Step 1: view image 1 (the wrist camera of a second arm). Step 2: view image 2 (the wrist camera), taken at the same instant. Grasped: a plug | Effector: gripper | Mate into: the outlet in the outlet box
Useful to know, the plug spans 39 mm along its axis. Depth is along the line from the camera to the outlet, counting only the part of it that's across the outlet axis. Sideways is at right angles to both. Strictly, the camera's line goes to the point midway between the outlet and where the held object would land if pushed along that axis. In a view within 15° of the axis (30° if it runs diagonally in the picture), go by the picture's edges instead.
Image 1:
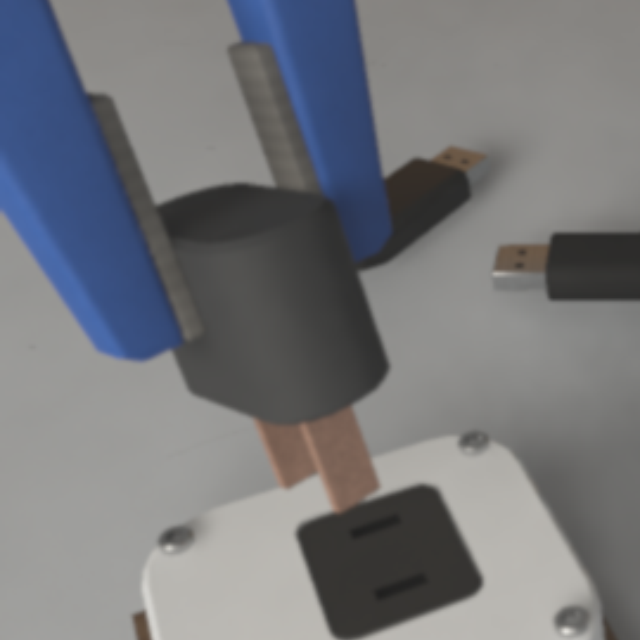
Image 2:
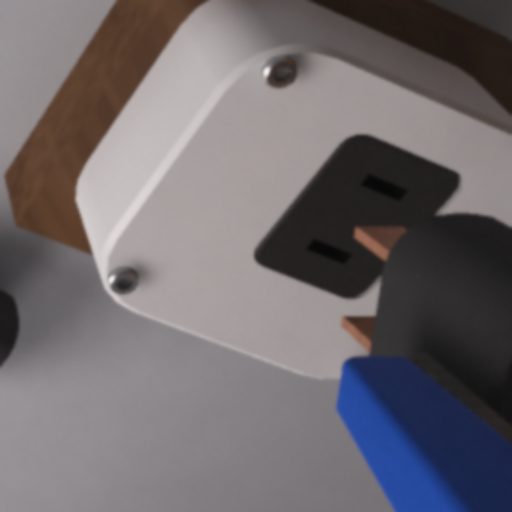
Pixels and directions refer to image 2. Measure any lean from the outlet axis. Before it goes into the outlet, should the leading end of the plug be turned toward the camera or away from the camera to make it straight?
toward
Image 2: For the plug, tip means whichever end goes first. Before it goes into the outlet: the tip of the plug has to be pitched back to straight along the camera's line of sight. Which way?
Toward the lens
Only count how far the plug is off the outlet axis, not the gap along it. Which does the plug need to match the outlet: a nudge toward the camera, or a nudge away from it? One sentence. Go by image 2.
It needs a nudge away from the camera.
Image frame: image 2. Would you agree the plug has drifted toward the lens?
Yes
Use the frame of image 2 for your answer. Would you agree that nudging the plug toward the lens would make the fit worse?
Yes
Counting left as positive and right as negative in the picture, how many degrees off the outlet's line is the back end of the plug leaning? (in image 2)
-11°
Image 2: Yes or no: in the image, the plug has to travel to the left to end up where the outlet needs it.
No
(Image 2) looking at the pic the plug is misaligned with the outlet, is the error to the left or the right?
to the left
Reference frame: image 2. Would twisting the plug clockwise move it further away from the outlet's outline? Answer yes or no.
No
